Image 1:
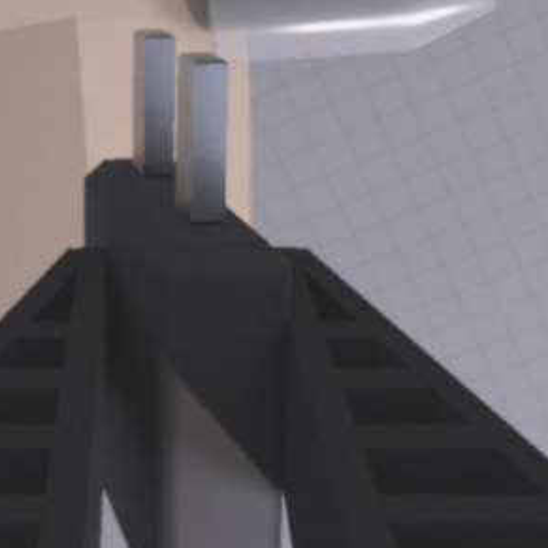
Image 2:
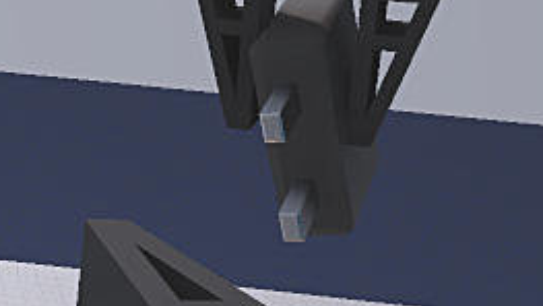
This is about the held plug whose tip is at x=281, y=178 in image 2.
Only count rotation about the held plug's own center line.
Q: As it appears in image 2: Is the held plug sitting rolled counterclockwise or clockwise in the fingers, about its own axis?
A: counterclockwise
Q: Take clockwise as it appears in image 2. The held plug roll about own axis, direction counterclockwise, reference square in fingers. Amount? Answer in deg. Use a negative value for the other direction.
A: 14
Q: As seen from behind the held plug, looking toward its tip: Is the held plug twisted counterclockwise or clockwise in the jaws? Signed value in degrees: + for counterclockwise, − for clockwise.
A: -14
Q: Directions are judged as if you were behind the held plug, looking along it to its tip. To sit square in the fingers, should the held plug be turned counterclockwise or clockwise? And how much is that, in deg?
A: 14 degrees counterclockwise
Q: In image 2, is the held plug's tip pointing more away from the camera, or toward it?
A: toward
